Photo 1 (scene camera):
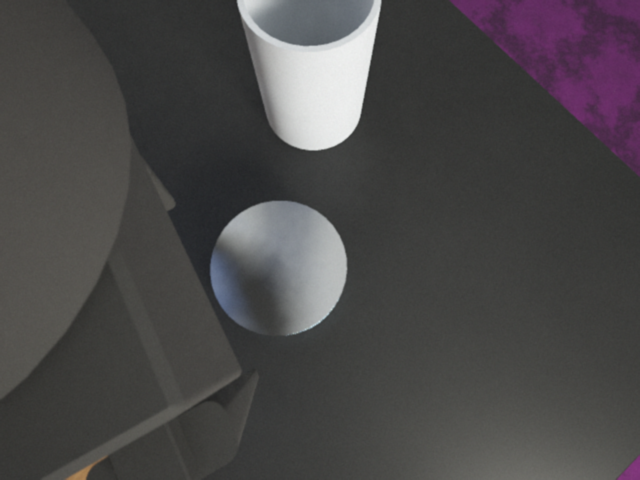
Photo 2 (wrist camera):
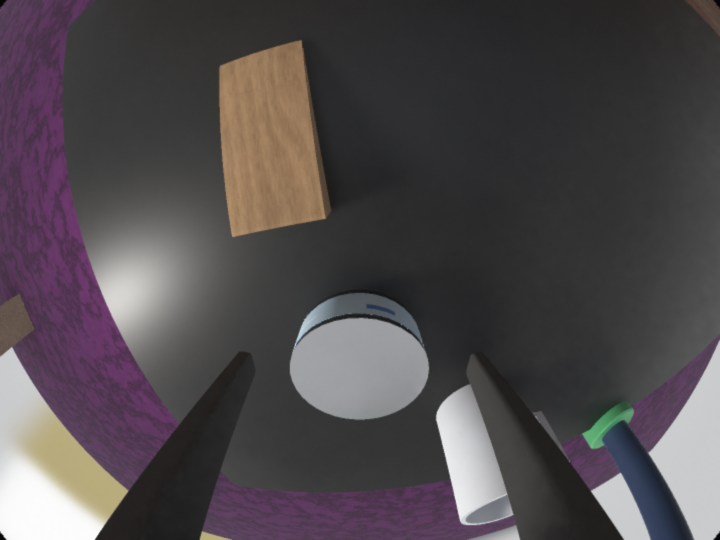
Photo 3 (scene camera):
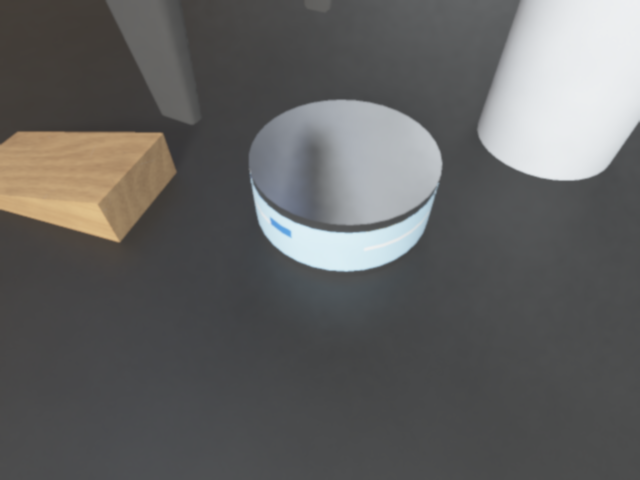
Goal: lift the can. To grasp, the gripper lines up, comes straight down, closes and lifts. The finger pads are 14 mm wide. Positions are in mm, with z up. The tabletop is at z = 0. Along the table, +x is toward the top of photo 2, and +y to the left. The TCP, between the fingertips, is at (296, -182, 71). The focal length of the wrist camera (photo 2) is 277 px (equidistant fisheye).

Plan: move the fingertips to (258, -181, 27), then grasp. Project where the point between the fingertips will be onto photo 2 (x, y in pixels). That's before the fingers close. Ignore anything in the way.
(360, 366)

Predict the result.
It's held firmly, and lifts cleanly.

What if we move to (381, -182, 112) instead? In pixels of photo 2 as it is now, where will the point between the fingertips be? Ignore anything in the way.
(360, 126)

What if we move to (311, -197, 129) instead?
(422, 473)
